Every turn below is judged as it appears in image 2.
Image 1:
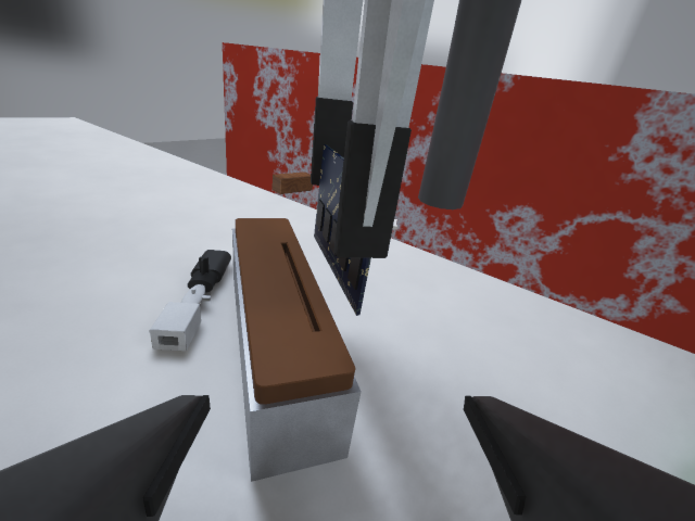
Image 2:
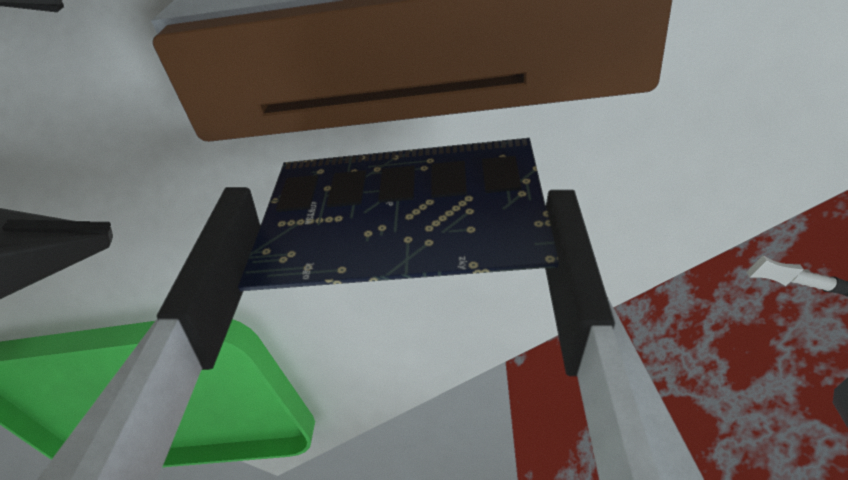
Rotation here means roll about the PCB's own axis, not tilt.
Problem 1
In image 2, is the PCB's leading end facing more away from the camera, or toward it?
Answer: away
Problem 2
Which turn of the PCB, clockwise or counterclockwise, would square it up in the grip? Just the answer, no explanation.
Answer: clockwise
